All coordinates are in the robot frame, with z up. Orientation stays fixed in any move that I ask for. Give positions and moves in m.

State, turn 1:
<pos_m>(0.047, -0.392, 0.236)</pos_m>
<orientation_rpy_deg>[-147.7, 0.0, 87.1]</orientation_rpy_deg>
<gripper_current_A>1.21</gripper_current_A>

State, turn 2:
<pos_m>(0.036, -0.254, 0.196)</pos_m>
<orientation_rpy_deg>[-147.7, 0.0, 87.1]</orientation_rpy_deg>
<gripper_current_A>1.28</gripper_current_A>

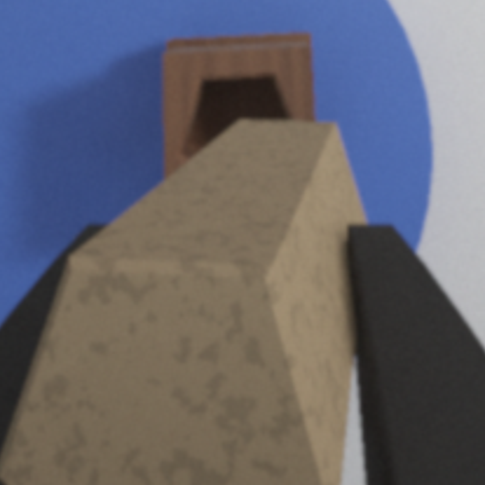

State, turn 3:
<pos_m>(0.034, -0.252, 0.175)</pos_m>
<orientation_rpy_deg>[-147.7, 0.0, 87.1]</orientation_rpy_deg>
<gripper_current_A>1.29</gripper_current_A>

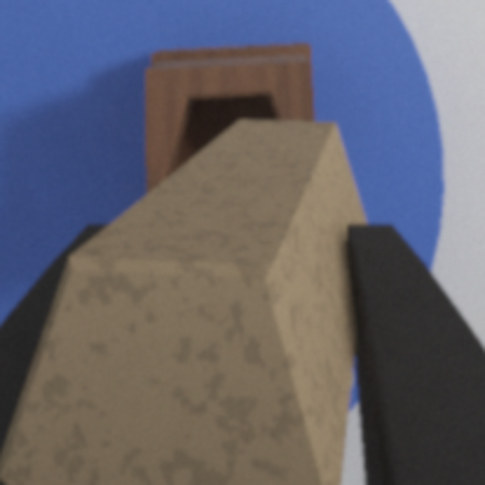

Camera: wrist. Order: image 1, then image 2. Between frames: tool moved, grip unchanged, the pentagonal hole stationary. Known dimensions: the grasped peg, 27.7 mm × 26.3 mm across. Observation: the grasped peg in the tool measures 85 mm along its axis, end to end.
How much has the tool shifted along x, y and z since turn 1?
(-0.013, 0.140, -0.061)

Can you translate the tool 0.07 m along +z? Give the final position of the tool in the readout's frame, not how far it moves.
(0.034, -0.252, 0.245)
